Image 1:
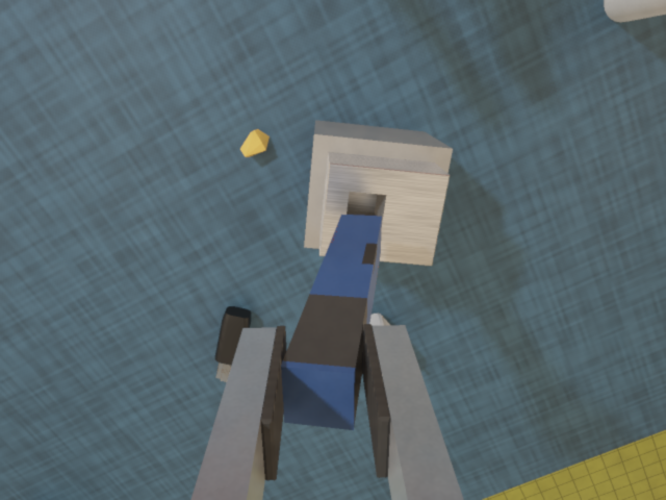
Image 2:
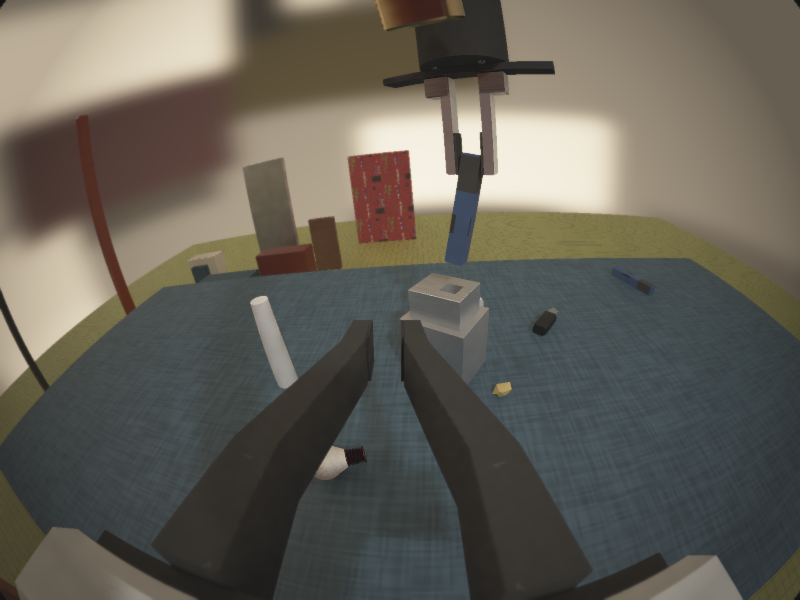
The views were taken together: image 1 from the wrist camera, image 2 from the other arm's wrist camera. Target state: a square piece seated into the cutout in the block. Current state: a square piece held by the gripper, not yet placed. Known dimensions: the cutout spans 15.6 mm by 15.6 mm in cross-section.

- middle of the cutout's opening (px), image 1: (365, 211)
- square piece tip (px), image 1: (361, 233)
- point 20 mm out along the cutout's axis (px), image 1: (370, 226)
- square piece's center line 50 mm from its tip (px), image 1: (342, 304)
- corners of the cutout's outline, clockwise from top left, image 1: (349, 191), (386, 194), (381, 230), (344, 227)
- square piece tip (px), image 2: (455, 261)
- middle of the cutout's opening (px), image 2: (451, 288)
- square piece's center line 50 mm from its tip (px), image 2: (466, 201)
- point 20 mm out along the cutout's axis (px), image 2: (451, 266)
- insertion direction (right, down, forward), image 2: [0.09, 0.88, 0.47]
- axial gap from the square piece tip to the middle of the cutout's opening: 25 mm
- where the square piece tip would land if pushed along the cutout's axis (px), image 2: (456, 288)
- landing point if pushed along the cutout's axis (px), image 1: (356, 214)
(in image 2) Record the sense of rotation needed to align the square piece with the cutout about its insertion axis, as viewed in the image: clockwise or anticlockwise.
clockwise
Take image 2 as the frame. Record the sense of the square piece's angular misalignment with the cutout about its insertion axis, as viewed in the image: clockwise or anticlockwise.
anticlockwise
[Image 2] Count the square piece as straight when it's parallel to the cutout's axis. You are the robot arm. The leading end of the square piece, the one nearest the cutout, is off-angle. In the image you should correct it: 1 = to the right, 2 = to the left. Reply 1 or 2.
1
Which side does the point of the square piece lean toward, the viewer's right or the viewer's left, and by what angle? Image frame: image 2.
The viewer's left, 11°
